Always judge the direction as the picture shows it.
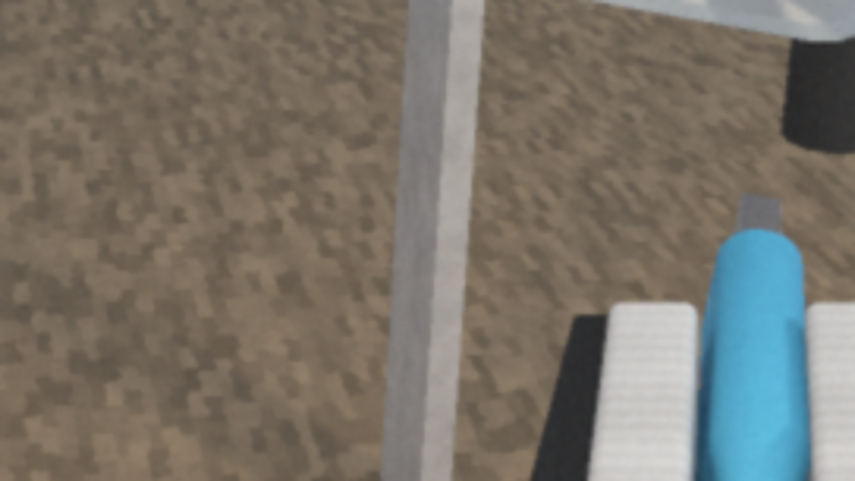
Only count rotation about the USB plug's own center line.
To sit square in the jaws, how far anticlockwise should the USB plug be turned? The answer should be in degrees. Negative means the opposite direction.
11
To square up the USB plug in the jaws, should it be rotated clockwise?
No
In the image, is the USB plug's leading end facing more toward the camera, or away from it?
Away
